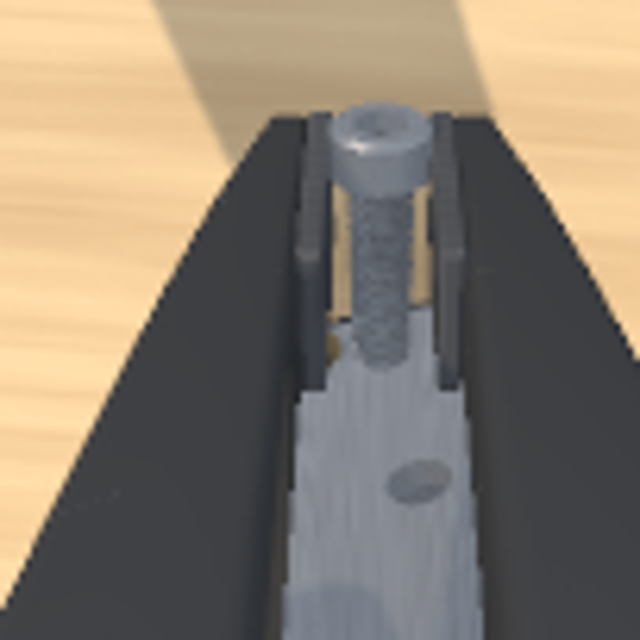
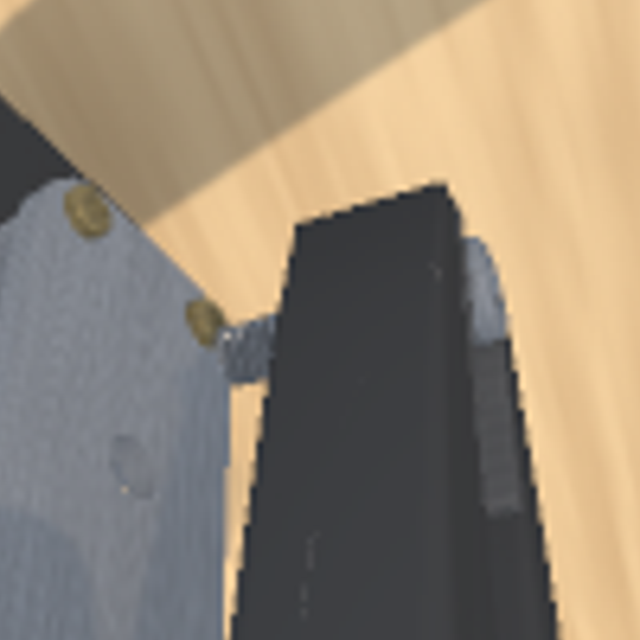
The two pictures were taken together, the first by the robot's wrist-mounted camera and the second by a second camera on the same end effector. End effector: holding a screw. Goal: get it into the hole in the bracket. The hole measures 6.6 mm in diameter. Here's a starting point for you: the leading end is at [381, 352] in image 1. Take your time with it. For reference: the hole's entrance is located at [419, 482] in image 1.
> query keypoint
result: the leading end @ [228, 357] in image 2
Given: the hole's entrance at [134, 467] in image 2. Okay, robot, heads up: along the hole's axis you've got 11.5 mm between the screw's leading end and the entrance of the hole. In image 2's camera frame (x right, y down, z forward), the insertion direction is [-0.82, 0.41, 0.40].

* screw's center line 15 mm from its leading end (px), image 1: [381, 222]
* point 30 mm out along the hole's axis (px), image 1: [341, 229]
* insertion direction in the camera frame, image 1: [0.22, 0.84, 0.49]
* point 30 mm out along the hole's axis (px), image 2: [408, 335]
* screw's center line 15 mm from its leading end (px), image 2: [382, 315]
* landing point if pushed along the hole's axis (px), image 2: [132, 406]
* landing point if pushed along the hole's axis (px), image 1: [408, 440]

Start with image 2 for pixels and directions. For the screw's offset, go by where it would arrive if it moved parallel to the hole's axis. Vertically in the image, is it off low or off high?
High

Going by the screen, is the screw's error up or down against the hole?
The error is up on the screen.

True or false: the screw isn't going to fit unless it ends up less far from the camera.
True

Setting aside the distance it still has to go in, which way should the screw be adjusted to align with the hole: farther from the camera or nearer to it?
Nearer

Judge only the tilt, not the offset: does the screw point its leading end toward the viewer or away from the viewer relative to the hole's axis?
toward

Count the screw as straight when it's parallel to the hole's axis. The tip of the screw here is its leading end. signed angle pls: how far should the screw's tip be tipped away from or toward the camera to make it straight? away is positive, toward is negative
+8°

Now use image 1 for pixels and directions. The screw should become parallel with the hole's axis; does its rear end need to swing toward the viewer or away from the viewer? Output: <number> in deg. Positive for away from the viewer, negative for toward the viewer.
3

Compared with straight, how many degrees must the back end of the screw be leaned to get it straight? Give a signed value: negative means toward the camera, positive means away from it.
+3°
